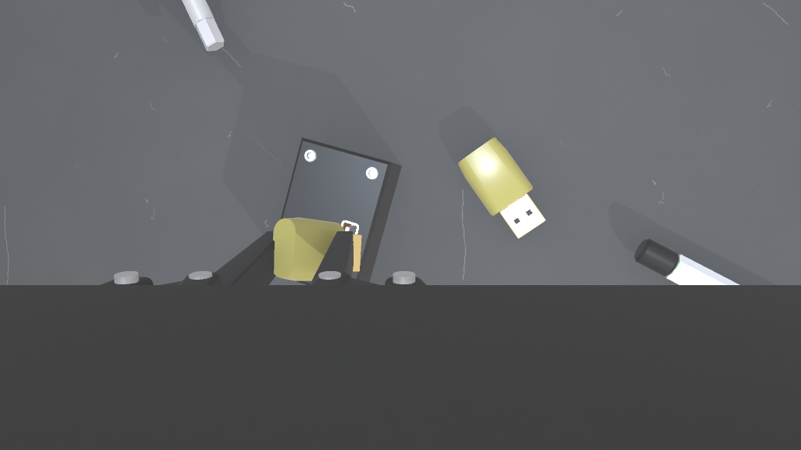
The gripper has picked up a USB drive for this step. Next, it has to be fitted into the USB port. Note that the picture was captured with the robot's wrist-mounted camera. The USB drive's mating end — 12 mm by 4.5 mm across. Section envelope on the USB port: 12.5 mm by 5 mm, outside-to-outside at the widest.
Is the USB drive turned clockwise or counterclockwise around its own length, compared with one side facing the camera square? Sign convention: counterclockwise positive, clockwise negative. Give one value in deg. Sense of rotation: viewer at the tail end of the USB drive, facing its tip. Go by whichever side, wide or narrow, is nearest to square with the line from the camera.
1.0

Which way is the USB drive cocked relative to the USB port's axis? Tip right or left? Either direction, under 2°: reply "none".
Right

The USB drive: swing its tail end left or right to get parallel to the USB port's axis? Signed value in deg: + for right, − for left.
20.3

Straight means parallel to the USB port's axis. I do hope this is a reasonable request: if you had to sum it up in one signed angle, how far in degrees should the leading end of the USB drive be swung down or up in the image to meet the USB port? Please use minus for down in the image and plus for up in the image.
+6.7°

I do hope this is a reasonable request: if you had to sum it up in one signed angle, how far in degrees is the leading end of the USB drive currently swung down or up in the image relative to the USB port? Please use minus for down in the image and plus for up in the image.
-6.7°

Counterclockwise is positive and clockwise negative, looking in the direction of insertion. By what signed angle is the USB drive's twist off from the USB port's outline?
+15.1°

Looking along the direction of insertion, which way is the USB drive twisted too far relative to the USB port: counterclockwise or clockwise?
counterclockwise

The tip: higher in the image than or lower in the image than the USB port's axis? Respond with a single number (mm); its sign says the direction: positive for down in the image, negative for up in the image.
2.9

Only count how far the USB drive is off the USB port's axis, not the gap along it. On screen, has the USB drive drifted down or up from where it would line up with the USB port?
Down
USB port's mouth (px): (346, 240)
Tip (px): (355, 252)
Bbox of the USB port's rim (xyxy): [334, 222, 357, 259]
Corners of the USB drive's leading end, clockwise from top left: (350, 234), (362, 235), (360, 271), (348, 270)
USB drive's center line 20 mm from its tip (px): (317, 250)
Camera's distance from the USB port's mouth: 20.9 cm
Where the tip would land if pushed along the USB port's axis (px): (365, 249)
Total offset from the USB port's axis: 7.6 mm
